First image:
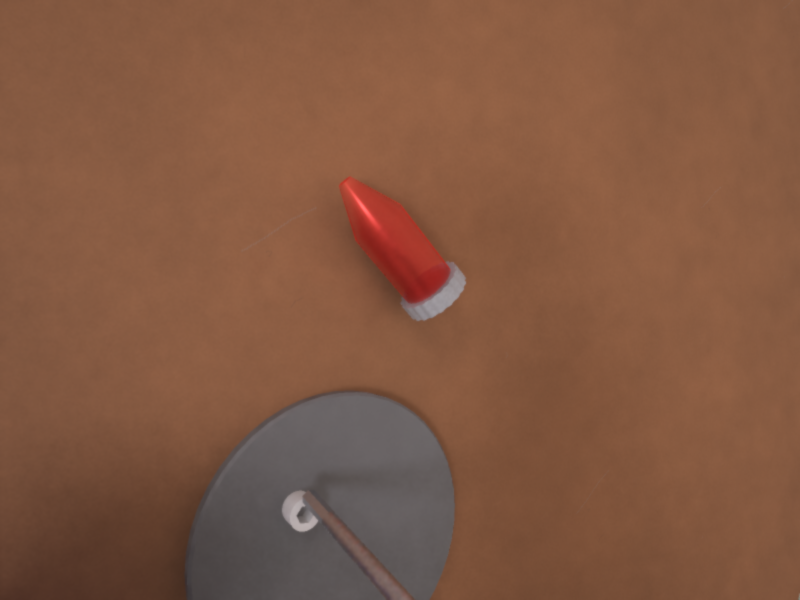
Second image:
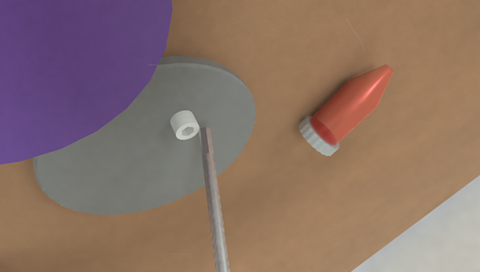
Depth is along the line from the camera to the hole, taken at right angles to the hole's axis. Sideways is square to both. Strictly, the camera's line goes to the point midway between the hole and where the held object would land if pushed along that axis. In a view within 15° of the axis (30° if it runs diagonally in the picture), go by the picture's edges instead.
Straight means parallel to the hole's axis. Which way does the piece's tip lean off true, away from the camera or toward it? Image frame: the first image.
Toward
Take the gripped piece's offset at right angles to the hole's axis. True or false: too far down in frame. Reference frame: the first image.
False
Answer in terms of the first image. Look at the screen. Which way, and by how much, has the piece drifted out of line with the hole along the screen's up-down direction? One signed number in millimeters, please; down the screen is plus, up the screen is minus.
-4 mm
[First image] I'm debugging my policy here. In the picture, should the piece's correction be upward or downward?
Downward
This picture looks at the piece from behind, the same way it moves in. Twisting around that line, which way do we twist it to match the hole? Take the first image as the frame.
Counterclockwise.
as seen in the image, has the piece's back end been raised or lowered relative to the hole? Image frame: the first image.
it's been lowered.
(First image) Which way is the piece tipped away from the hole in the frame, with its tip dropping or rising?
rising
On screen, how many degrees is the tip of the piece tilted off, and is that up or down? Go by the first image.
4.9°, up
